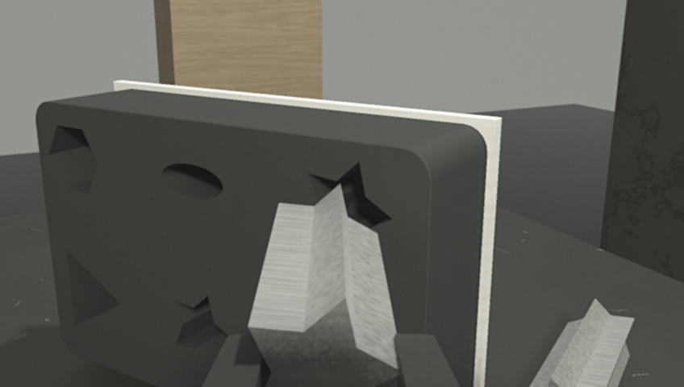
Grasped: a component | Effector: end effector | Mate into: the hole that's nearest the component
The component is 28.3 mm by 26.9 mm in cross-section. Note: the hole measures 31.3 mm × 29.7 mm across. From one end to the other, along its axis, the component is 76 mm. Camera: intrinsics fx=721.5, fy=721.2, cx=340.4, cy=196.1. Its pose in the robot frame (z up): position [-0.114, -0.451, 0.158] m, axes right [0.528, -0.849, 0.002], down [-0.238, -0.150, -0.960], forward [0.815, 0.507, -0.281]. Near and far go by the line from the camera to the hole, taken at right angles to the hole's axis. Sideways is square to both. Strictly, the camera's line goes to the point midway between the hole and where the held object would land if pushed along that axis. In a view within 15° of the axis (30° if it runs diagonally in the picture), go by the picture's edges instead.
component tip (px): x=323, y=233
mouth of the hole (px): x=344, y=209
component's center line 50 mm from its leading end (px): x=320, y=310
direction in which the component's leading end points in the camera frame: [-0.01, -0.27, 0.96]
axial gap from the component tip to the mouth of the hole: 19.0 mm
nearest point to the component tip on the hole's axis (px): x=308, y=227
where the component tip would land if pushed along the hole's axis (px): x=358, y=215

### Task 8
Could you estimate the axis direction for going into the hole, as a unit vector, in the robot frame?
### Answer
[1.00, 0.00, 0.00]

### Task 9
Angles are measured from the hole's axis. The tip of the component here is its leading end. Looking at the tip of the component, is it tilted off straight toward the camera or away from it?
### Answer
Away

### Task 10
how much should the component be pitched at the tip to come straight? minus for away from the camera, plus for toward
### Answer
+28.9°

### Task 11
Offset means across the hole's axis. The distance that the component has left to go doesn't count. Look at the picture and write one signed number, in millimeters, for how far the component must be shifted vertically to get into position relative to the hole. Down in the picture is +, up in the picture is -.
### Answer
-3.4 mm

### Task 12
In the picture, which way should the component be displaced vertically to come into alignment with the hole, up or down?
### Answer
Up

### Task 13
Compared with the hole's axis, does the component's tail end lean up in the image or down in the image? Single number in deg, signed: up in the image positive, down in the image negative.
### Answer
-15.9

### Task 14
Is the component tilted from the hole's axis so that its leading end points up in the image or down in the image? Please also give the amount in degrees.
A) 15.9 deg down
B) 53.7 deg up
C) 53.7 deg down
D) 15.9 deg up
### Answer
D

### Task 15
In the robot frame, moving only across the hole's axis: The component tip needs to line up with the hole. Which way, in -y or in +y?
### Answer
+y

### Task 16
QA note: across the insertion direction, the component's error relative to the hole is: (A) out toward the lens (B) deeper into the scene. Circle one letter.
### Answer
A

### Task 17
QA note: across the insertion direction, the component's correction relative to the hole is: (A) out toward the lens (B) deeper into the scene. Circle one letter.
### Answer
B

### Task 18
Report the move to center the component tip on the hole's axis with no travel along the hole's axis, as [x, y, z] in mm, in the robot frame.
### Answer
[0.0, 5.0, 0.9]

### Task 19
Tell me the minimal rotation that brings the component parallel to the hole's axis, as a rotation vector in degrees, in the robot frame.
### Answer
[0, -1, -33]
